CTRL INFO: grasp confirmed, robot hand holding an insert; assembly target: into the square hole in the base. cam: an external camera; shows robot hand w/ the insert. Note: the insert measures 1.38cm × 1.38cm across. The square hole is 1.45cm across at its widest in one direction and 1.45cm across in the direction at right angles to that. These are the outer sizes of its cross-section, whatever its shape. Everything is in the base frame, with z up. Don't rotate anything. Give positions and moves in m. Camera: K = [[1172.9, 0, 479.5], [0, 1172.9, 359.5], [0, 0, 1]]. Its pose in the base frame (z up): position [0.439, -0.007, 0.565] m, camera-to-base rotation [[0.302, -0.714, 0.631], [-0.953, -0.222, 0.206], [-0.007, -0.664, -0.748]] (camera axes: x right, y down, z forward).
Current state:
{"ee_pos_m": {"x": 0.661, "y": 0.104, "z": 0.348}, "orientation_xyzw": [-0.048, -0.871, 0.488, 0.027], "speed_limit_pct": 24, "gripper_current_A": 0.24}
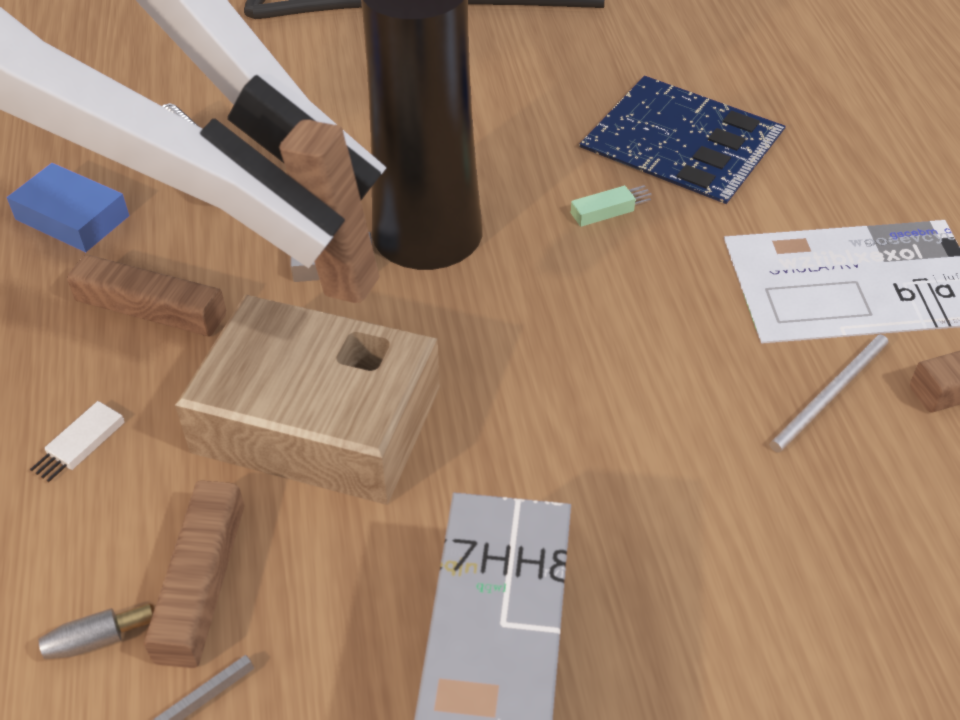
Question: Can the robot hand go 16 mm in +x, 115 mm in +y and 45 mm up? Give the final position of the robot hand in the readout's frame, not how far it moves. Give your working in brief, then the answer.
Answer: Now at {"x": 0.661, "y": 0.104, "z": 0.348}
Move by {"x": 0.016, "y": 0.115, "z": 0.045}
x: 0.661 + 0.016 = 0.677
y: 0.104 + 0.115 = 0.219
z: 0.348 + 0.045 = 0.393
So: {"x": 0.677, "y": 0.219, "z": 0.393}
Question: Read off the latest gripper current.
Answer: 0.24 A
